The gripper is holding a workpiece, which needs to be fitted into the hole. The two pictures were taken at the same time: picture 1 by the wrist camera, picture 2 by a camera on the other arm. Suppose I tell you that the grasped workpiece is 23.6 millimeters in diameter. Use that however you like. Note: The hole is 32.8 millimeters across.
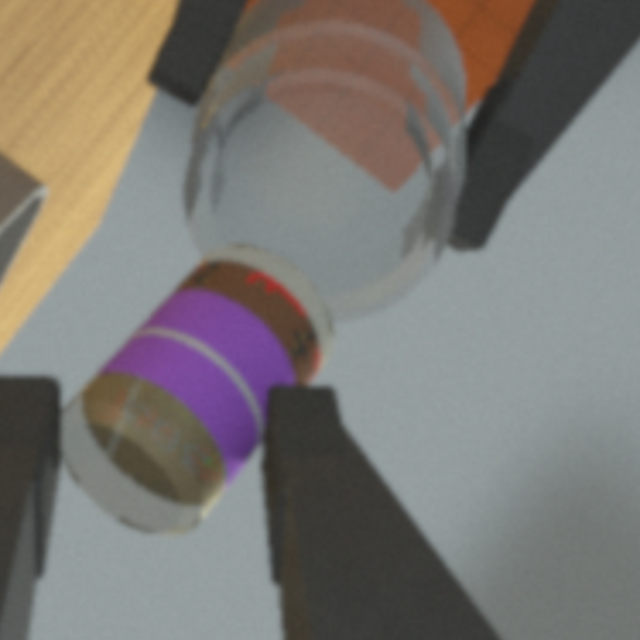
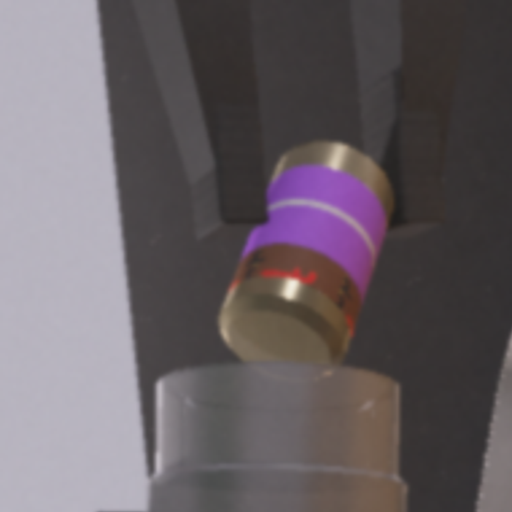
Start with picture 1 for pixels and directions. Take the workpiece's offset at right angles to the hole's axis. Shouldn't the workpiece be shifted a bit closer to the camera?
Yes
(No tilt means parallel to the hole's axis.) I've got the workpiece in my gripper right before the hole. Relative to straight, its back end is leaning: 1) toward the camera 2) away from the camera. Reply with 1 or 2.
2
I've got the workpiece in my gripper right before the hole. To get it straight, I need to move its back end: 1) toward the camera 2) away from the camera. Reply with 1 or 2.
1
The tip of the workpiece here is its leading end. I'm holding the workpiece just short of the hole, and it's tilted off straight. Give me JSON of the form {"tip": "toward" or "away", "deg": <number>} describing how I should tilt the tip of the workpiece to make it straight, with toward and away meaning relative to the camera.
{"tip": "away", "deg": 16.6}
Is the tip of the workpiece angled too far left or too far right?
Too far right
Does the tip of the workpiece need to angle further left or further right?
Further left
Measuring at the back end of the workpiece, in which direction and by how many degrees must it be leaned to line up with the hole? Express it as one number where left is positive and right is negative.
-21.3°
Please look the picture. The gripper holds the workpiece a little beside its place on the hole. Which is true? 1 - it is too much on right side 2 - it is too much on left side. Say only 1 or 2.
2
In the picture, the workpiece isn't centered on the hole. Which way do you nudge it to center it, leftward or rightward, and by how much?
Rightward, 3.6 mm
